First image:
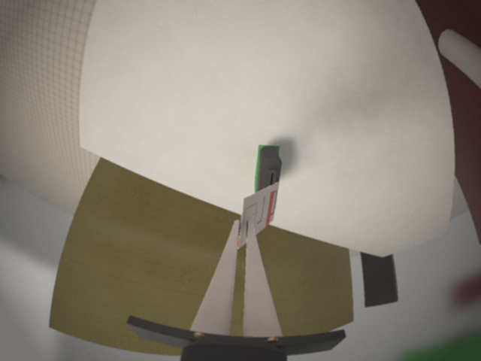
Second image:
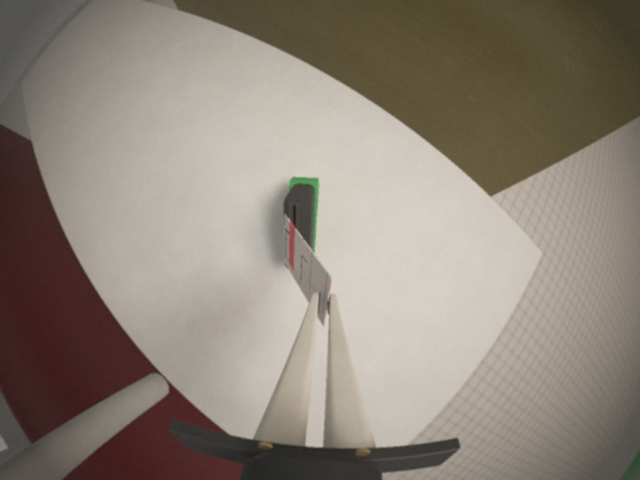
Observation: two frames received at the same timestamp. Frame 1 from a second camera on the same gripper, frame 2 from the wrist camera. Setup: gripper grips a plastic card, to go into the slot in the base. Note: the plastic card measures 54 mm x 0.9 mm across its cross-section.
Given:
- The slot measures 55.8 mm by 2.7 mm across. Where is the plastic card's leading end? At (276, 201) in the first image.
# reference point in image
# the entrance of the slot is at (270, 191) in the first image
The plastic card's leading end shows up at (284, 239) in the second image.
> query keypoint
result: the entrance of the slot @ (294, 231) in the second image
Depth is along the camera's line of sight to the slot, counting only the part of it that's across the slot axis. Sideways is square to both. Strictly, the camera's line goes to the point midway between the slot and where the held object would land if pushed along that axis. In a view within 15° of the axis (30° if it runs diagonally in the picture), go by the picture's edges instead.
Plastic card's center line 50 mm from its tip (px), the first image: (258, 213)
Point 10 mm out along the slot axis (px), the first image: (271, 194)
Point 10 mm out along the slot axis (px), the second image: (292, 235)
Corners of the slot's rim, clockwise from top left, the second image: (293, 205), (295, 205), (295, 255), (293, 255)
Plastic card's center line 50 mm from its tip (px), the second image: (306, 273)
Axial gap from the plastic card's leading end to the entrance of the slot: 24 mm
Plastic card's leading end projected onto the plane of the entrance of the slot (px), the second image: (288, 229)
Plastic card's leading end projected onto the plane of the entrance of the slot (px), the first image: (274, 192)

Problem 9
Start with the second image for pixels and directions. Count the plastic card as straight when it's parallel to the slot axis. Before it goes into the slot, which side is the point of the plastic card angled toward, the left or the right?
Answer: It's angled toward the left.

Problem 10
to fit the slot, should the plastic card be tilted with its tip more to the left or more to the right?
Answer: right

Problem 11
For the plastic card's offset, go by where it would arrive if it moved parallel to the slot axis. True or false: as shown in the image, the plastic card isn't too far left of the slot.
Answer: False

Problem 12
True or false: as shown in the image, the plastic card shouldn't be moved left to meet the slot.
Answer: True

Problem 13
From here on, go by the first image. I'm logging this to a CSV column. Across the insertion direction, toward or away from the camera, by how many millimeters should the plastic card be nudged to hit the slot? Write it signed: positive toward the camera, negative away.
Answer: 3
